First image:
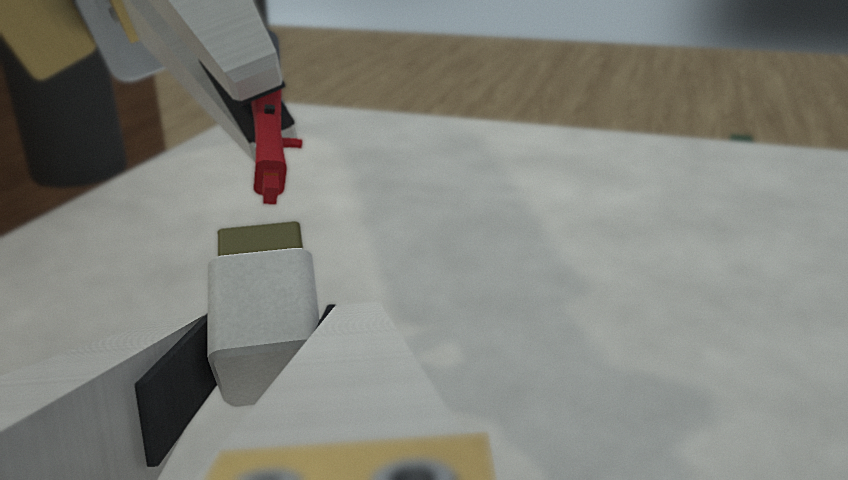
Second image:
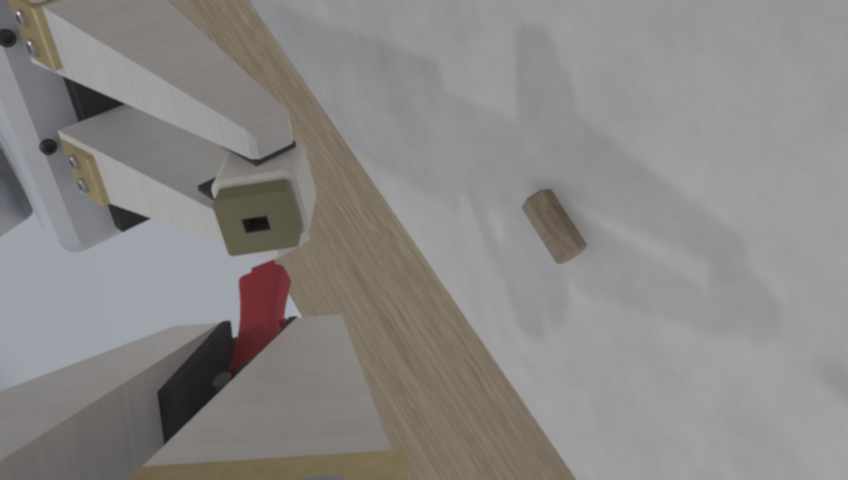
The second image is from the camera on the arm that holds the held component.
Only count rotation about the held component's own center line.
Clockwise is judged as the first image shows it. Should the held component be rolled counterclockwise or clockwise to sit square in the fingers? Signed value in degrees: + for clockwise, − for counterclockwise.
-16.2

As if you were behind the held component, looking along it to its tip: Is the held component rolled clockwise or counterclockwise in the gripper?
counterclockwise

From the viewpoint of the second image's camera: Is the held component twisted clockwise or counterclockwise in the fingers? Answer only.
counterclockwise
